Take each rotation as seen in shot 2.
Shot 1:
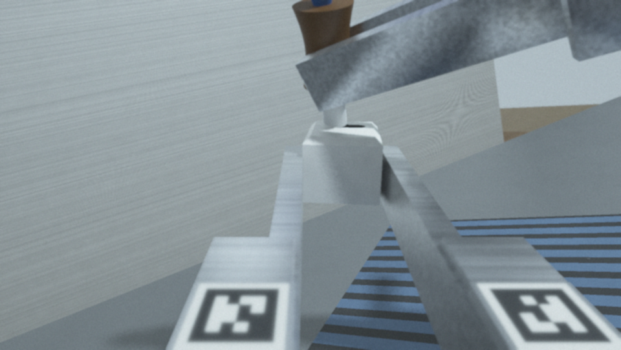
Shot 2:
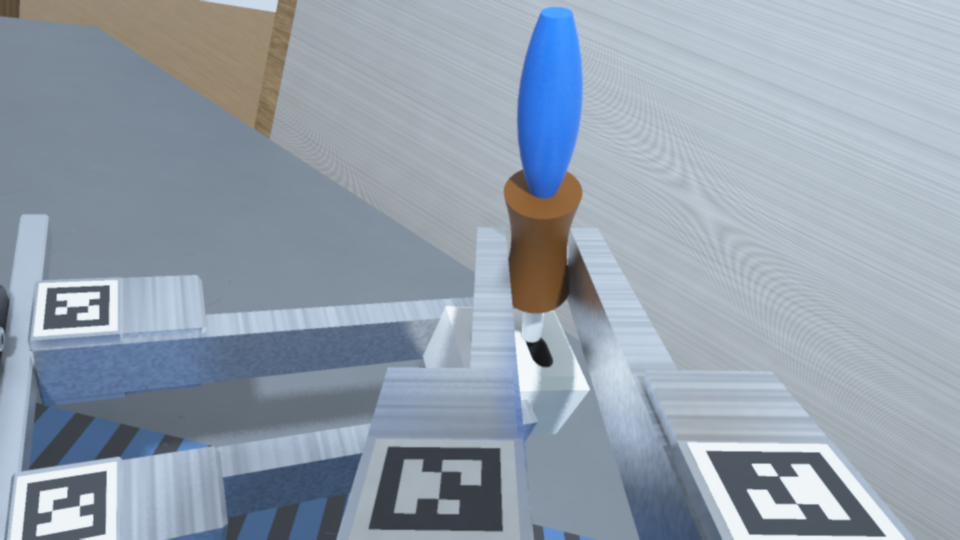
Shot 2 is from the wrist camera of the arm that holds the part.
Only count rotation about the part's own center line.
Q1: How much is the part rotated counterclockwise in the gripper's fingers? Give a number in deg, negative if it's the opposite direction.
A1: -10
